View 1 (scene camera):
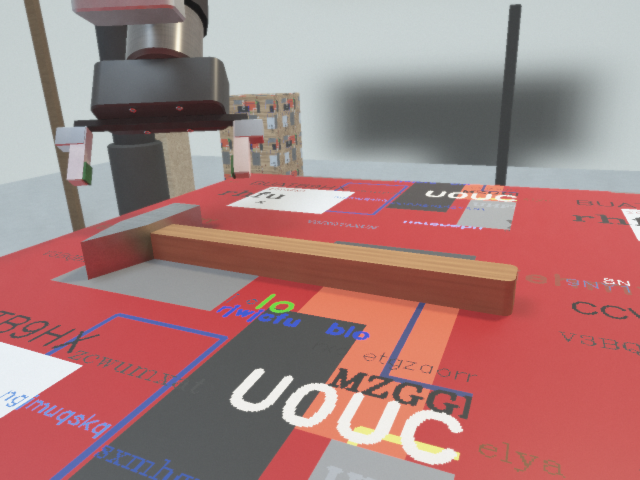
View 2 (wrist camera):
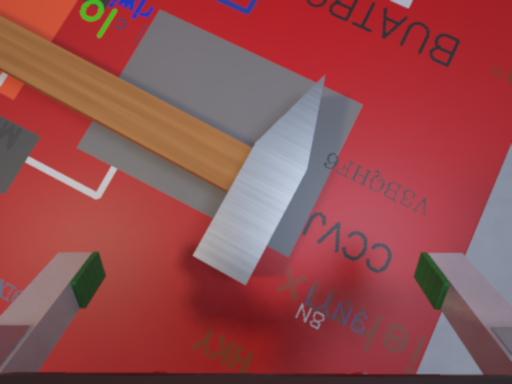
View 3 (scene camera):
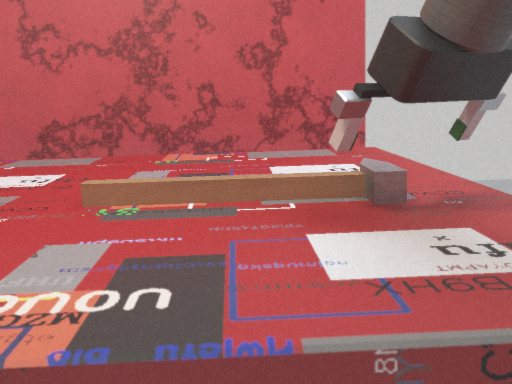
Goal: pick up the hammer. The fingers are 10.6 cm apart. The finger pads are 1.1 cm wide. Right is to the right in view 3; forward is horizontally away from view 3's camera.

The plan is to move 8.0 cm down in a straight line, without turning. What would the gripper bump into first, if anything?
The table
